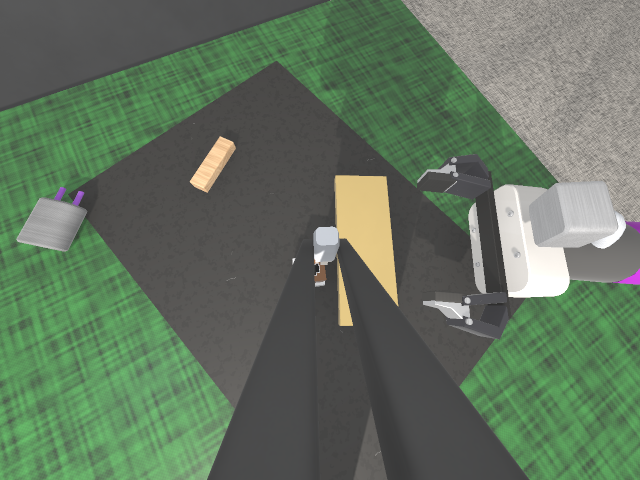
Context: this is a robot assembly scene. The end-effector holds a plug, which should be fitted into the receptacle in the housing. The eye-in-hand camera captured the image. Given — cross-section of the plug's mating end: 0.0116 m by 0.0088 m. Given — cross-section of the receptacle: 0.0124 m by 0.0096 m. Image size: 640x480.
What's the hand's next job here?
Swing the plug's back end 11° right, pivoting on its leading end. Roll it 6° counterclockwise, as seen from its back end. Move the plug 1.5 mm down in the image. Then slide it straight in.

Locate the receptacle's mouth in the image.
(312, 268)

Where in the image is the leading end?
(323, 257)

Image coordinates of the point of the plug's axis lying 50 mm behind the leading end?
(326, 237)

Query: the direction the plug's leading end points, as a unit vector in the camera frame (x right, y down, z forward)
[-0.02, 0.29, 0.96]

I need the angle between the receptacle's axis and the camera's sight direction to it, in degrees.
14°

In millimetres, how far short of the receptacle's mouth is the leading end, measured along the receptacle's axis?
Hard to tell when looking along the axis: roughly 32 to 54 mm. A side view would help.

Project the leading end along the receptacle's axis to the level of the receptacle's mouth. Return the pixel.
(312, 267)
